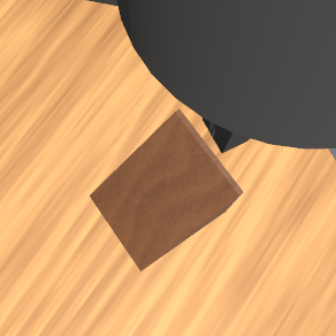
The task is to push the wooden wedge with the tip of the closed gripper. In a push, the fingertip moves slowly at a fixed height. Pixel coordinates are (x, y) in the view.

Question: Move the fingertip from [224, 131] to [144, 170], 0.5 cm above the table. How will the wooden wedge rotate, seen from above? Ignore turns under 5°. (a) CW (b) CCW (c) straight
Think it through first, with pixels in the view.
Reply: In the view, it goes mostly left.
The center of mass is at [171, 189]. Projected to the push's height, it's at [170, 193].
The push's line passes above the center of mass.
Pushing left, above the center of mass, turns it counterclockwise.
Answer: b
